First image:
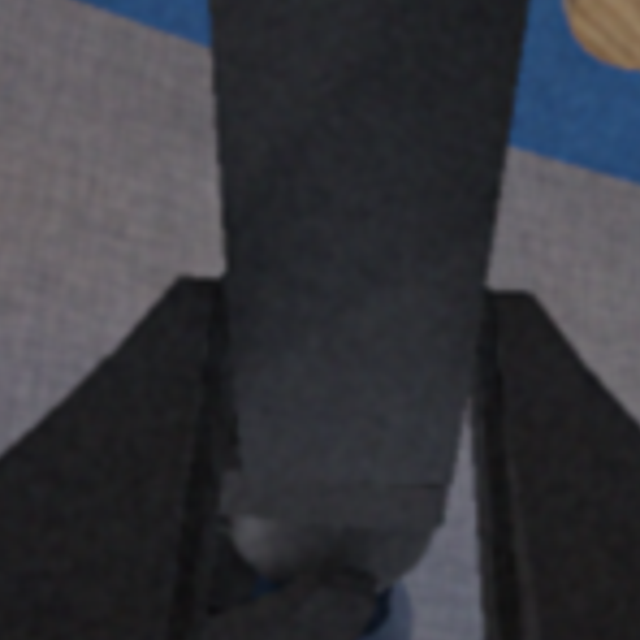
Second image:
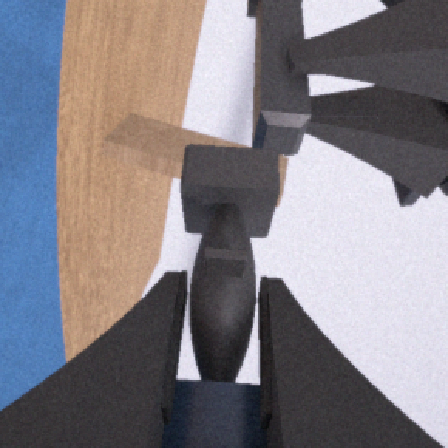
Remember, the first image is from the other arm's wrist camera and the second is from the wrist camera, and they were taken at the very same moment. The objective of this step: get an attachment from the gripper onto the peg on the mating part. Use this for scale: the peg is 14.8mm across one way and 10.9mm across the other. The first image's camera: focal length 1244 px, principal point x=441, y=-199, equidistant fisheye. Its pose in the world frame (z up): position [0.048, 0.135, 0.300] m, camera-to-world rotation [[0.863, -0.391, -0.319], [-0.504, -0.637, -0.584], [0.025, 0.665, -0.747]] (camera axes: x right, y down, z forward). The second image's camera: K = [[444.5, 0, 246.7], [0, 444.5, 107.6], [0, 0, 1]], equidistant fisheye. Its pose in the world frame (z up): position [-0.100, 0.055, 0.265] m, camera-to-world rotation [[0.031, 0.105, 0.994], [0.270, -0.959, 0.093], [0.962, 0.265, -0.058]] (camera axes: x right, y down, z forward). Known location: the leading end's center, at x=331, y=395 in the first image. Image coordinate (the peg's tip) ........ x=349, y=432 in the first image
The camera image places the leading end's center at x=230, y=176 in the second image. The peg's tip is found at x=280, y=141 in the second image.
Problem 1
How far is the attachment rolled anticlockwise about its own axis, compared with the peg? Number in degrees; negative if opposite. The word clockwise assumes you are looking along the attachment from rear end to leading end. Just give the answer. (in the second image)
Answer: 2
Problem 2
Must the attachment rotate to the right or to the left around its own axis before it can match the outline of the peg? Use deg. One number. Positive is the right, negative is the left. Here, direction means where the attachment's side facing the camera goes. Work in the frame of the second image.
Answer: 2
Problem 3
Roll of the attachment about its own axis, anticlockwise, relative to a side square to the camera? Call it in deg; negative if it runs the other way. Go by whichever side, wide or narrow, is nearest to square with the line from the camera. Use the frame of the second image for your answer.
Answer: 0
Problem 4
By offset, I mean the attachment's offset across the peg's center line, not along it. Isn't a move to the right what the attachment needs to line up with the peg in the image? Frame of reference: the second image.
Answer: Yes
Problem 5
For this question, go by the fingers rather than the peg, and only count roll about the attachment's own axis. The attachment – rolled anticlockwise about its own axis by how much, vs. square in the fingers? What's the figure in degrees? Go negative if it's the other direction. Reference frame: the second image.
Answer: 0
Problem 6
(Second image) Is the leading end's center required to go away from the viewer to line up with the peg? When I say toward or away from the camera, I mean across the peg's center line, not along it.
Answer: Yes
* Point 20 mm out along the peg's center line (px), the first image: x=345, y=546
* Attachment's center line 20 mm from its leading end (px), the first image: x=330, y=500
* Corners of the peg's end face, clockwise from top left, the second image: x=268, y=124, x=300, y=127, x=291, y=156, x=261, y=153
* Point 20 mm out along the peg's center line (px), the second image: x=280, y=224
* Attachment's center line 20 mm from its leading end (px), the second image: x=224, y=271
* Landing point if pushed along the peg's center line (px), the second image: x=233, y=132
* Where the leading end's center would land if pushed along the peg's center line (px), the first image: x=332, y=323
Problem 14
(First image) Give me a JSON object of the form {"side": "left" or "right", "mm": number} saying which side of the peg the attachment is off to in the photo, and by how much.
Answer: {"side": "left", "mm": 2}
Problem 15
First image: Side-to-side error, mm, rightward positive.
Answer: -2 mm
